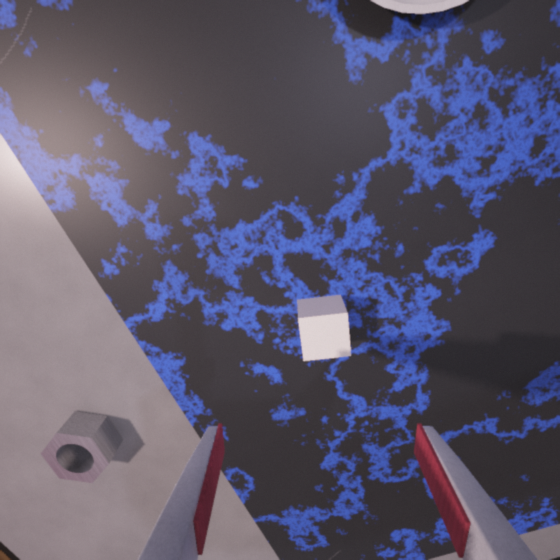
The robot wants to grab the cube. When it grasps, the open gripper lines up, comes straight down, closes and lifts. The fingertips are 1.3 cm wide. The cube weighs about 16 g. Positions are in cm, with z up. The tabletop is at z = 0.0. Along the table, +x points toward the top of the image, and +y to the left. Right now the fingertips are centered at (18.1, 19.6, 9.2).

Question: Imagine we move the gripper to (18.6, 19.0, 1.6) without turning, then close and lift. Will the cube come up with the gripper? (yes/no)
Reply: yes
